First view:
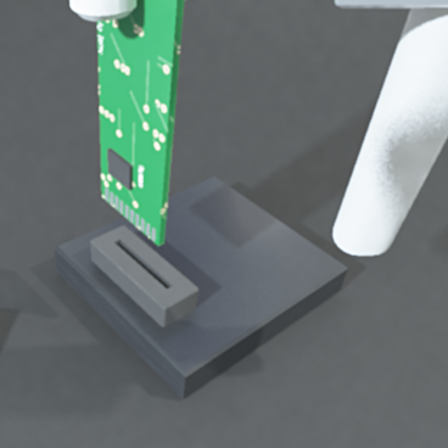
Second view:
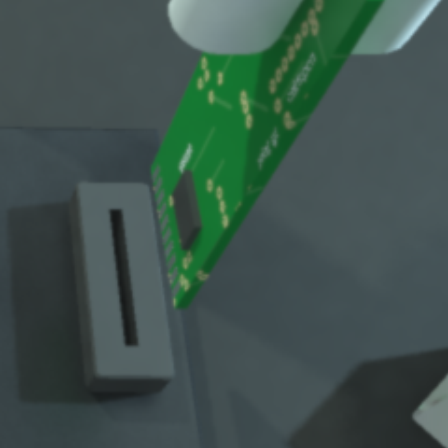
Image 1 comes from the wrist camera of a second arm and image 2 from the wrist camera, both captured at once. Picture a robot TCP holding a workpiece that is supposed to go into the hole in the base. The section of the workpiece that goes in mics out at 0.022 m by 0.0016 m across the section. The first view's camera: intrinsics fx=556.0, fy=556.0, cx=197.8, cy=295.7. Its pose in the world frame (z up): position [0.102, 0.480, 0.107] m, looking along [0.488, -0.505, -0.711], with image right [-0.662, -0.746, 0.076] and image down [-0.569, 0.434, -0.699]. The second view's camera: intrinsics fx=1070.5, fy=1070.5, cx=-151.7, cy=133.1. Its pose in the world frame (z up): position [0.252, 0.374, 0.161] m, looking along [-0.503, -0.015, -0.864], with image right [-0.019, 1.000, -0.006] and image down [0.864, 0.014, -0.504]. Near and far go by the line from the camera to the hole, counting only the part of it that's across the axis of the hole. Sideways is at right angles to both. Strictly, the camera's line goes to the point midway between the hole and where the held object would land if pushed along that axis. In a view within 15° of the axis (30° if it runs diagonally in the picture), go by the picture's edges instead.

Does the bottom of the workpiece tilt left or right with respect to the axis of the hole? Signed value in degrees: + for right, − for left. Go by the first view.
-2

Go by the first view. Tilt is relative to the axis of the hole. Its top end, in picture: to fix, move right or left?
left

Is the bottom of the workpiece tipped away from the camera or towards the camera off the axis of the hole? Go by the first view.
Away

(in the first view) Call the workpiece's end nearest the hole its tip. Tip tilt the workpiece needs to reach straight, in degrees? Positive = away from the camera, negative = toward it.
-2°

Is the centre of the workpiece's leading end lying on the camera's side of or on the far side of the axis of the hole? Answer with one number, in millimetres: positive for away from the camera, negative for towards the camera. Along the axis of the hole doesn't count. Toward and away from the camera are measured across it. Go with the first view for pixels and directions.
-1

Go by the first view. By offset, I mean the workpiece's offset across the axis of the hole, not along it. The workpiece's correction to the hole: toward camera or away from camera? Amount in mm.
Away from camera, 1 mm.
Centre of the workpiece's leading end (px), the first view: [132, 219]
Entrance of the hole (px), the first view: [142, 263]
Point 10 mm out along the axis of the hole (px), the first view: [142, 233]
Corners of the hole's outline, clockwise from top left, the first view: [114, 242], [120, 239], [173, 285], [166, 289]
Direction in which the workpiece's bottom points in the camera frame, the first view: [-0.11, 0.67, 0.73]
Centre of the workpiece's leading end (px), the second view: [167, 236]
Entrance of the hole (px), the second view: [123, 275]
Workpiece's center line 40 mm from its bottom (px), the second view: [257, 66]
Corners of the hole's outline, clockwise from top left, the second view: [109, 208], [122, 208], [138, 346], [124, 345]
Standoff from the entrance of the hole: 15 mm
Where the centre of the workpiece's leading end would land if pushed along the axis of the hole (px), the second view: [142, 278]
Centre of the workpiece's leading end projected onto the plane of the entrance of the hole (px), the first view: [132, 266]
